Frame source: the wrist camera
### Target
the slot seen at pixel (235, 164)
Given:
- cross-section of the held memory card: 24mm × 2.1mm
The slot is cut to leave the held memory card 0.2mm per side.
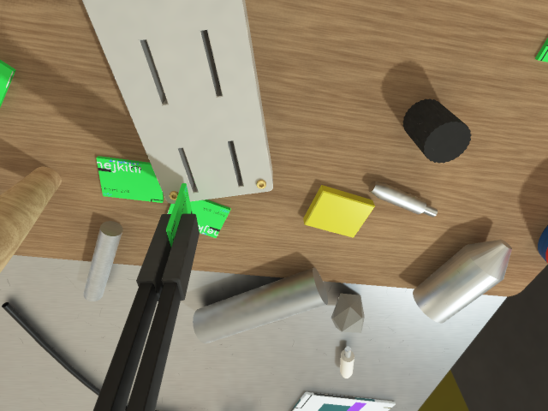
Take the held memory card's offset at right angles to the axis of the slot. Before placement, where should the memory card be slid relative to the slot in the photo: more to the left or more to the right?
It should be slid more to the right.
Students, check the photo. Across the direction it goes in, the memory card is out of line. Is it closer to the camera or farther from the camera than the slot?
Farther
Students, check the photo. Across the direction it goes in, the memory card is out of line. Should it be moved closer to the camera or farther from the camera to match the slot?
Closer
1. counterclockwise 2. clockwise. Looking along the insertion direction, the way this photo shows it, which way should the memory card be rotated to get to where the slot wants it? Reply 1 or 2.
1
